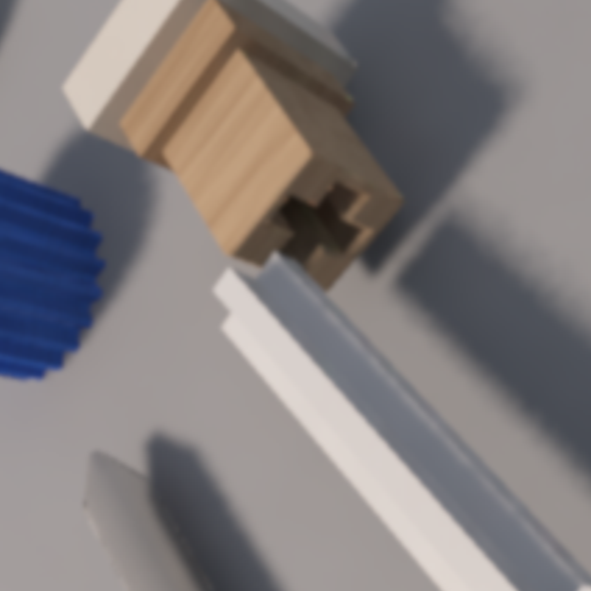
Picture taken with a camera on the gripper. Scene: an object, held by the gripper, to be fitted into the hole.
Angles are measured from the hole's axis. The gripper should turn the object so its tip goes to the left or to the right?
So the tip goes to the right.

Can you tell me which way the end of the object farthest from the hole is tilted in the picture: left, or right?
Right

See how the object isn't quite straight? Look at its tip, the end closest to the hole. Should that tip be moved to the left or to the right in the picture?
Right

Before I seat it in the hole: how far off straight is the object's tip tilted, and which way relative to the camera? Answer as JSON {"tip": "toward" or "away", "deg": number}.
{"tip": "away", "deg": 4}

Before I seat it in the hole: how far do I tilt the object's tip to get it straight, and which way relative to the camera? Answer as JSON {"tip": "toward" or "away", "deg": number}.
{"tip": "toward", "deg": 4}

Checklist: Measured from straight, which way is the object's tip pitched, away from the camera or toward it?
The tip is pitched 4° away from the camera.

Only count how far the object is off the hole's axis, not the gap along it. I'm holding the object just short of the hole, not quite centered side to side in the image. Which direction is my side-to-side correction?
Rightward.

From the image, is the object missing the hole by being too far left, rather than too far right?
Yes

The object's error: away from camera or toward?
Away from the camera.

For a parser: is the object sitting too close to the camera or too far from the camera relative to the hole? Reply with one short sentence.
It is too far from the camera.
